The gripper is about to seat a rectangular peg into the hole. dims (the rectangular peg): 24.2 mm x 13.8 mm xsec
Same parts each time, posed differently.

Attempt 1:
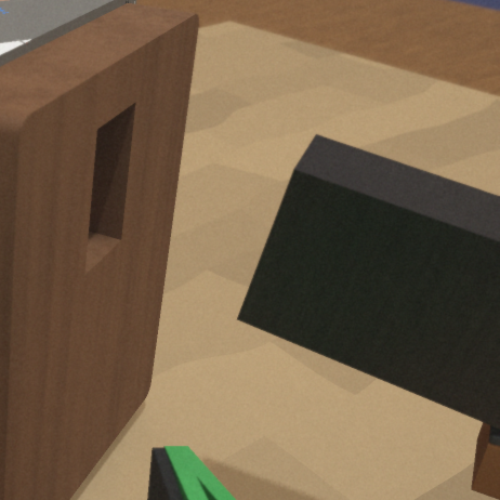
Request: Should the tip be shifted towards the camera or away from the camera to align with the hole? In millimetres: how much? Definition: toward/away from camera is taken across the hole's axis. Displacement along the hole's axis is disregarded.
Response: away, 5 mm

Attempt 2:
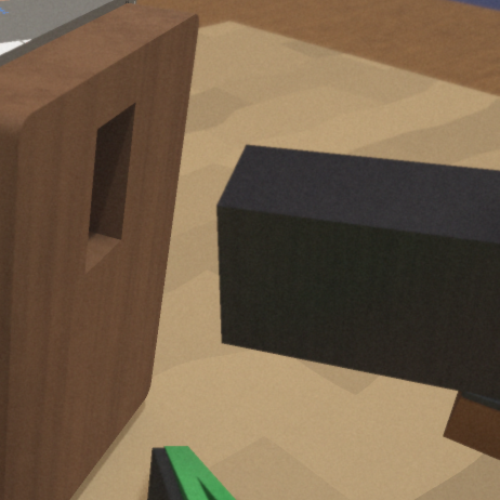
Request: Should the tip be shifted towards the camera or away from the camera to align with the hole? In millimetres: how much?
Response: away, 10 mm

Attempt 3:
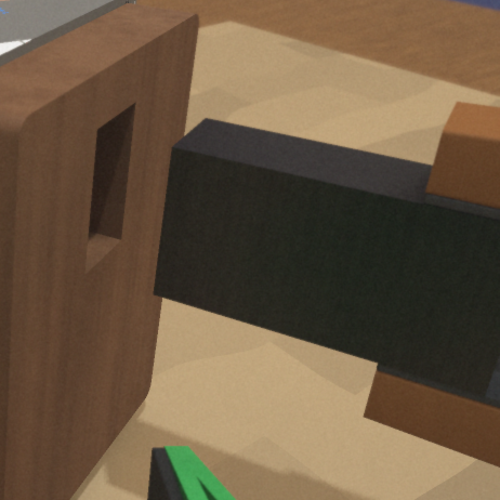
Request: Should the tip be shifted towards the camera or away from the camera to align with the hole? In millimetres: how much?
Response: 0 mm
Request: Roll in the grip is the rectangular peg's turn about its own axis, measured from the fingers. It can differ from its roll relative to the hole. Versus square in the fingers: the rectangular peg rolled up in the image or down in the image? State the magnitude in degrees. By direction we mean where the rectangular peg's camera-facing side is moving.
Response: 0 degrees

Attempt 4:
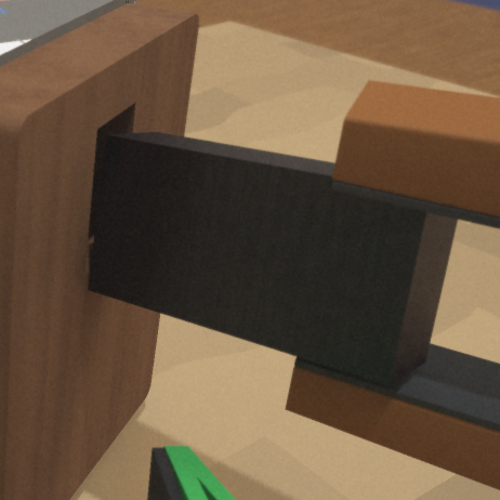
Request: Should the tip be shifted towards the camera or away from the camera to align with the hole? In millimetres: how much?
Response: towards, 1 mm
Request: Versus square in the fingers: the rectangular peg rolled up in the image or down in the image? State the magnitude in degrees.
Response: up, 19 degrees

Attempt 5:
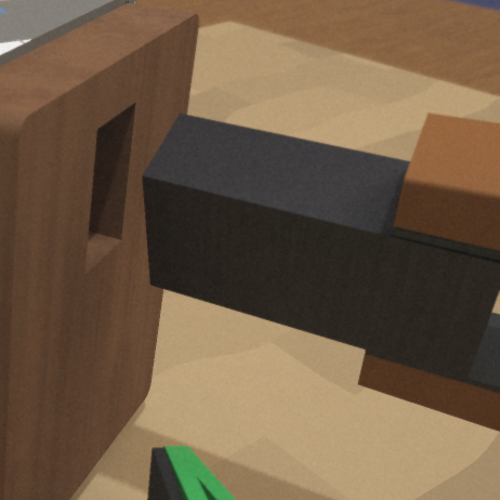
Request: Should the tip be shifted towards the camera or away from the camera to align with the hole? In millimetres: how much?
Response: 0 mm
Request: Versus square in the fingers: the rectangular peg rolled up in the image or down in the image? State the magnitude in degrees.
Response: 0 degrees
